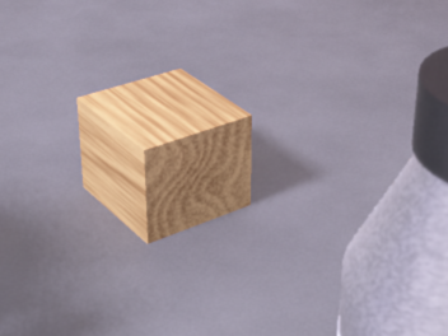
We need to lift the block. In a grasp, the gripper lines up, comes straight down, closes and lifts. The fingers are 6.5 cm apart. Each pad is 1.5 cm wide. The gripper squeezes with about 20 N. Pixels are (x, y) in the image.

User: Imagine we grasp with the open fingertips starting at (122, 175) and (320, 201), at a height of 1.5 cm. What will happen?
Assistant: A finger hits the block on the way in.
